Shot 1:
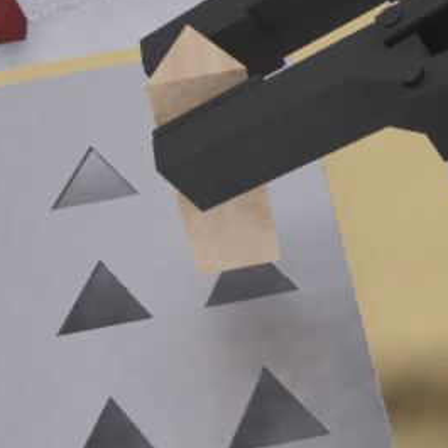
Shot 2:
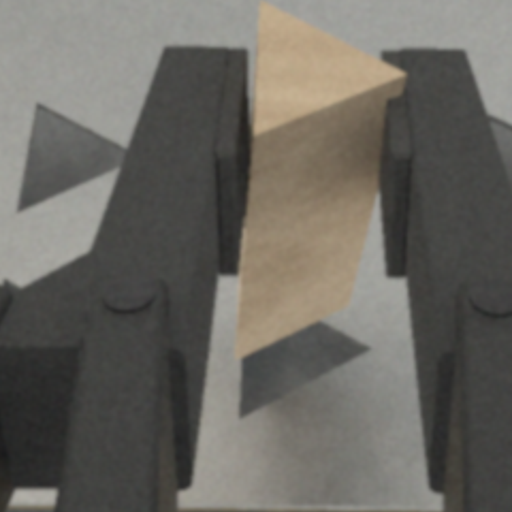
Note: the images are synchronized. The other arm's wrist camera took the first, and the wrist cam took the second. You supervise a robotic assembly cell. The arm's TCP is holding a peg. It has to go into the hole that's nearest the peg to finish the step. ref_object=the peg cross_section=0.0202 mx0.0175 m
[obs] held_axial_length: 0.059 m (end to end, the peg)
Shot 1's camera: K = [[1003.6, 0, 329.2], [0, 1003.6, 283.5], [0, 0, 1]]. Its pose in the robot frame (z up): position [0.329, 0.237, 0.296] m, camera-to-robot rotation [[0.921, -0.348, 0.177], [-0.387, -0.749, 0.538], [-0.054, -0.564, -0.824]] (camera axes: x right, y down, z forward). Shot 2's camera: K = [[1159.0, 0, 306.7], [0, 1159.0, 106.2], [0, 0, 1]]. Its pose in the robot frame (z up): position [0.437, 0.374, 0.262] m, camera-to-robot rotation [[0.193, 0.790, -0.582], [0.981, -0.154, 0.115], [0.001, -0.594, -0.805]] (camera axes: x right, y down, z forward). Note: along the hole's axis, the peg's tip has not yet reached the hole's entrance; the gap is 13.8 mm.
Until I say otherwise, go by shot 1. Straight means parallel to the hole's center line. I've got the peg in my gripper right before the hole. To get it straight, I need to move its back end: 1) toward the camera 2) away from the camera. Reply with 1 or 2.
1
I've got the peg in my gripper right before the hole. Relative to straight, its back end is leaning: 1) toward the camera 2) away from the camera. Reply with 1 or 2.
2
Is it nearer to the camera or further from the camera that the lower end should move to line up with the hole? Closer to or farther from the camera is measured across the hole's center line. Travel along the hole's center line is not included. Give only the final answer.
Further
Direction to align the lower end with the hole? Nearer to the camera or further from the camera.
Further
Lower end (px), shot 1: [236, 250]
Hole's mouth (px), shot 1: [247, 276]
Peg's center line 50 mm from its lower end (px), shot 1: [200, 92]
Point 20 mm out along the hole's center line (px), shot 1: [237, 229]
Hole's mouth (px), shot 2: [285, 347]
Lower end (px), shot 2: [274, 302]
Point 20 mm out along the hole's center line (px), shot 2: [283, 291]
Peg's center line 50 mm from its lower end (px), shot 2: [301, 112]
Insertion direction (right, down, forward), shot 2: [0.00, 0.59, 0.80]
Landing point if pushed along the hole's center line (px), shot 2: [276, 340]
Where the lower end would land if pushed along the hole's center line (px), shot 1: [243, 282]
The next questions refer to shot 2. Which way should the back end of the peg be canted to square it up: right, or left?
It should be canted left.
